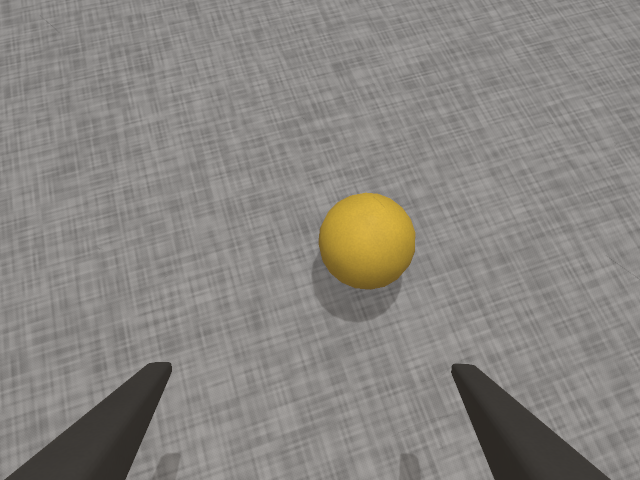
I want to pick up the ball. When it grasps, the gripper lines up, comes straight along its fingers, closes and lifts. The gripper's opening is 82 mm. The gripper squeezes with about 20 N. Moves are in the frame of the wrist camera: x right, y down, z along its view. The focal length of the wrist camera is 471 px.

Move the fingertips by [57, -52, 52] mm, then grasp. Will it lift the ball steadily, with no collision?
No.
